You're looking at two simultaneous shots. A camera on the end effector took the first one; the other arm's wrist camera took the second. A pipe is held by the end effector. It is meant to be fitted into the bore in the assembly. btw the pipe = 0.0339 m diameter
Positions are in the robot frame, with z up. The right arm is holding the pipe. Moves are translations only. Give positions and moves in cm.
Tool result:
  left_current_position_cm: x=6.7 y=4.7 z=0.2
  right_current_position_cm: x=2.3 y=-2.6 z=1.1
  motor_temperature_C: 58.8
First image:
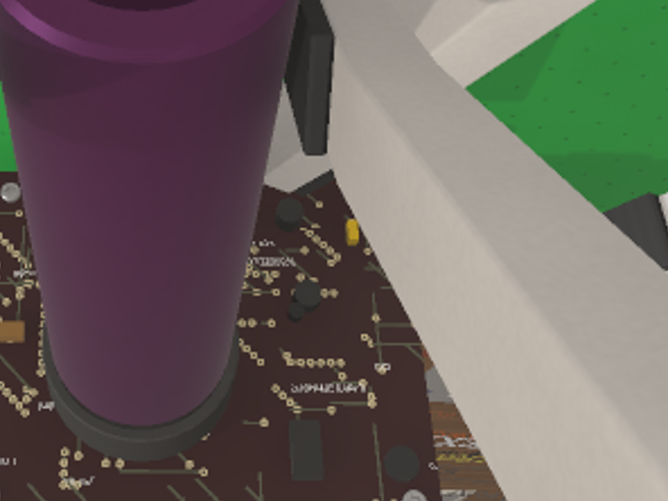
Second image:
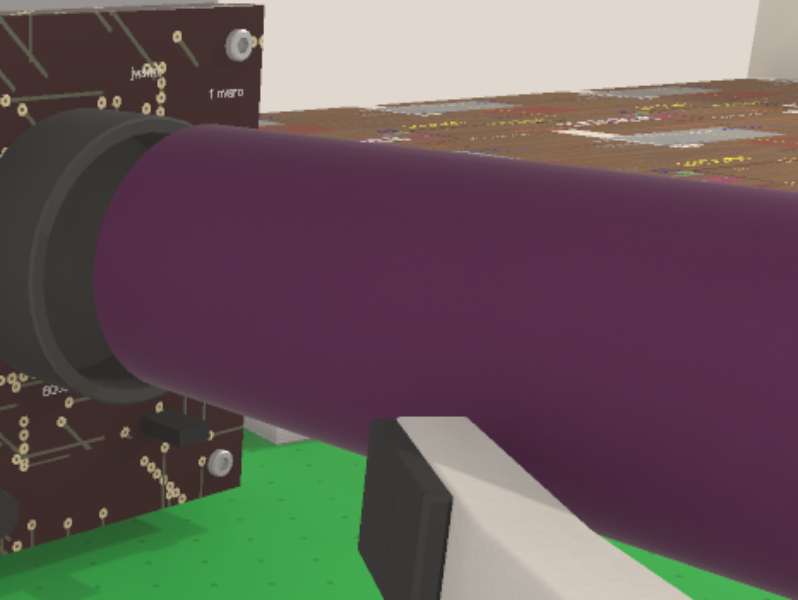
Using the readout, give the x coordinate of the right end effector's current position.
2.3 cm

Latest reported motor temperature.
58.8 C
